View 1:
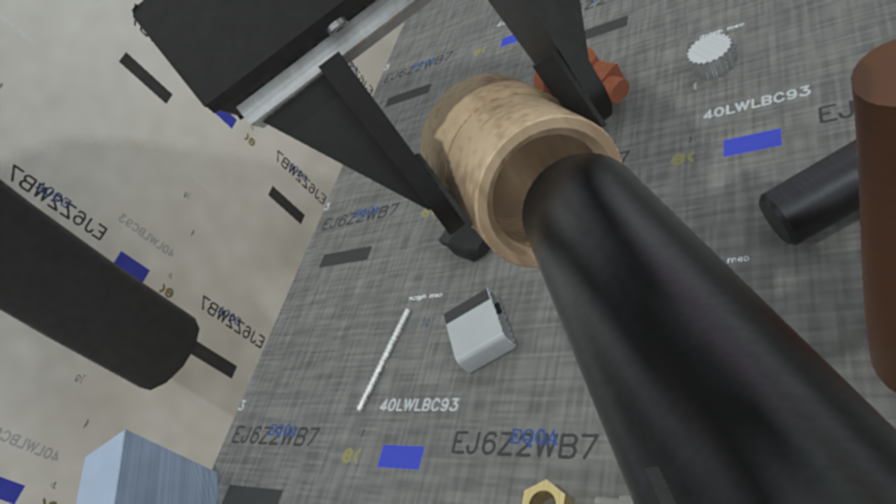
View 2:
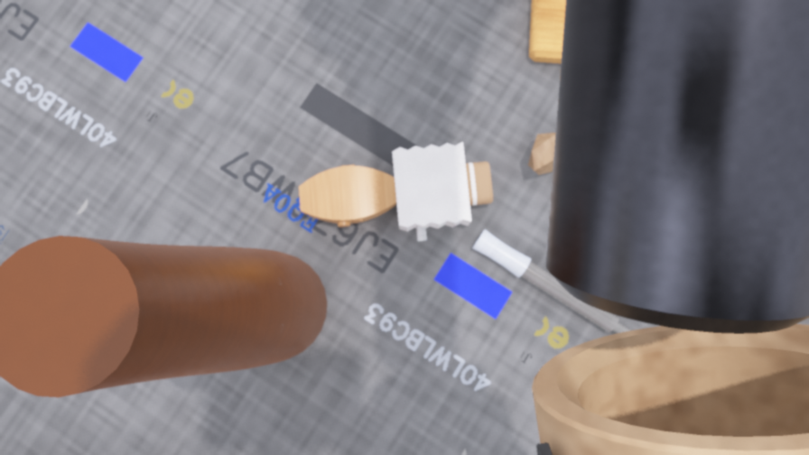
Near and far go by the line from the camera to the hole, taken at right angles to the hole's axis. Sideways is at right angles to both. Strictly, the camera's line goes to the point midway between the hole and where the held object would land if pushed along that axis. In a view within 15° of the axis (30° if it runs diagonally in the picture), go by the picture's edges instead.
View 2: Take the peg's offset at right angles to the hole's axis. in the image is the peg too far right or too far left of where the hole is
too far left
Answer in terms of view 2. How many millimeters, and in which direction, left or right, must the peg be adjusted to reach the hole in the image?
3.1 mm, right
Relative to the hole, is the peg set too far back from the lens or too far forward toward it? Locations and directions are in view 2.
Too far back from the lens, 1.2 mm.
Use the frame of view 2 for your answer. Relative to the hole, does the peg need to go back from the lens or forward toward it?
Forward toward the lens, 1.2 mm.
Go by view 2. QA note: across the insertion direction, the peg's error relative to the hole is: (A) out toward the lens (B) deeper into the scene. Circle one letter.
B
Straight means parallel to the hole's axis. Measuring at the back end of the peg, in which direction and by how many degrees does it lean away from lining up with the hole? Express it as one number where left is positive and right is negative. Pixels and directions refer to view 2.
-13°
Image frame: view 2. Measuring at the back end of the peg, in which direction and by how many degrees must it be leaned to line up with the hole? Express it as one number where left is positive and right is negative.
+13°
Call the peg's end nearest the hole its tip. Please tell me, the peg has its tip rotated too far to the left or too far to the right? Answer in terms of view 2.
Too far to the left.
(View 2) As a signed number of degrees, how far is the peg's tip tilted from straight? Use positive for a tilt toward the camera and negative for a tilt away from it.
-4°
